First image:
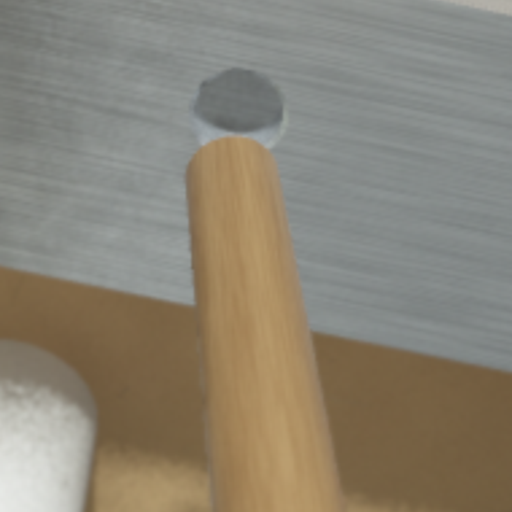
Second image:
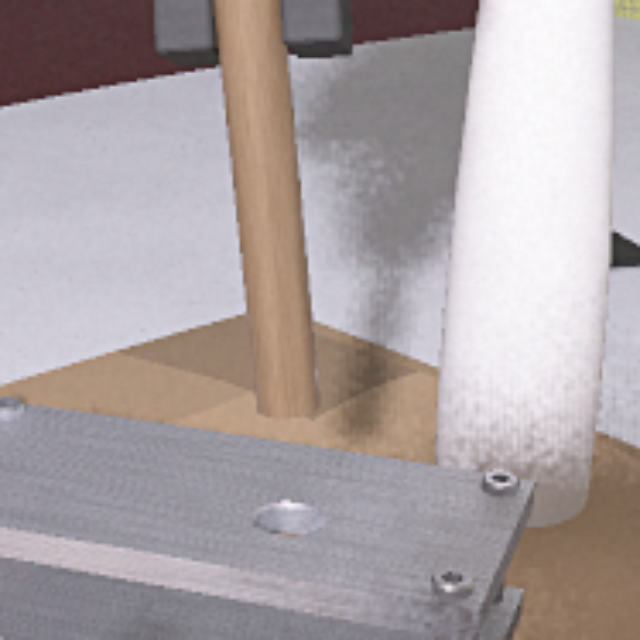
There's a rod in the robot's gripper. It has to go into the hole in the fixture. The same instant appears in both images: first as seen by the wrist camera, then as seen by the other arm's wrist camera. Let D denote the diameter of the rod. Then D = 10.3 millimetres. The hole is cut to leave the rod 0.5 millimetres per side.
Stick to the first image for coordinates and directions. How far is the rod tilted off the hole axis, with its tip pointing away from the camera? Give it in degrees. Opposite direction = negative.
0
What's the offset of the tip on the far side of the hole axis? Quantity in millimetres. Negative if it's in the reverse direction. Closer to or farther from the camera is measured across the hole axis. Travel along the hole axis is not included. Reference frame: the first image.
-4.0
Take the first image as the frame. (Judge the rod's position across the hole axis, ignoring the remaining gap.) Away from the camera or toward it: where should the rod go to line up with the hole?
Away from it
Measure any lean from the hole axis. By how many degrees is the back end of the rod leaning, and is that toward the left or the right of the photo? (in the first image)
6°, toward the right.
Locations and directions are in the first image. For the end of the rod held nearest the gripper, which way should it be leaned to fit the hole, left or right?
left
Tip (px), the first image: (231, 177)
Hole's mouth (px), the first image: (238, 115)
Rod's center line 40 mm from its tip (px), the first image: (264, 415)
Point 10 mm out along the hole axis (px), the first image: (235, 154)
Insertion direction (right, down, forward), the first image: [0.11, -0.61, 0.79]
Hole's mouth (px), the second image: (287, 518)
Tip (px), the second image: (288, 406)
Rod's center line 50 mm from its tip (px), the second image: (258, 103)
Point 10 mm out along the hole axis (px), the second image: (289, 465)
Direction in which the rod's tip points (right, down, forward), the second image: [0.11, 0.87, 0.49]
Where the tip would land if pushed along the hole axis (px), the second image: (285, 529)
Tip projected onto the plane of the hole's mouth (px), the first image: (238, 86)
